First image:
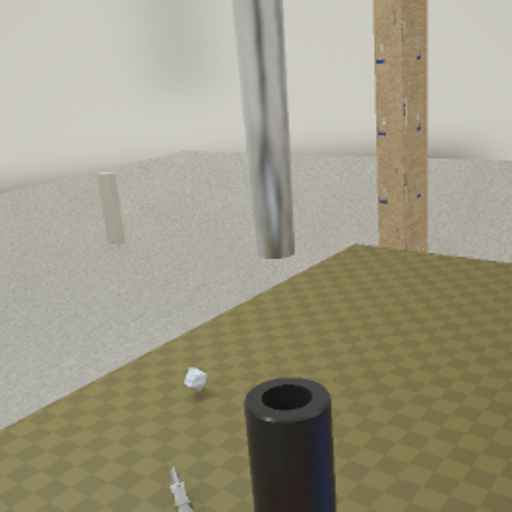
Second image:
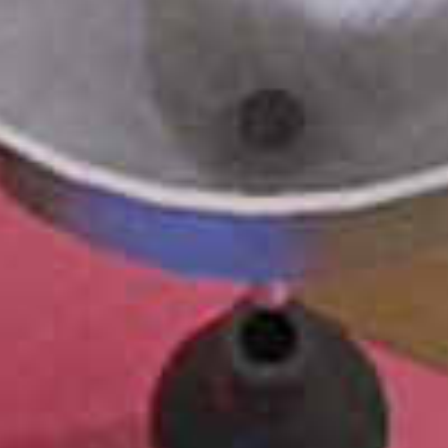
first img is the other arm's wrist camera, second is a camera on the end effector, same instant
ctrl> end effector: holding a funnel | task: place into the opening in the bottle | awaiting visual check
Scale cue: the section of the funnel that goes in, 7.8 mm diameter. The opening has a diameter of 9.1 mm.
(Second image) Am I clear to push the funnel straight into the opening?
Yes. It's lined up and straight, so guide it straight in.
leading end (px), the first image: (276,253)
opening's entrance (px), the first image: (286,397)
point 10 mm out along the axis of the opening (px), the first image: (283,345)
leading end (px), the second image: (268,283)
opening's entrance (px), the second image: (268,336)
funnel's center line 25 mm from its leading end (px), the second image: (268,211)
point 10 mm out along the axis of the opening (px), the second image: (268,318)
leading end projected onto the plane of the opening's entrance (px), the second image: (268,336)
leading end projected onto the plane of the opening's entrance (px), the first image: (286,397)
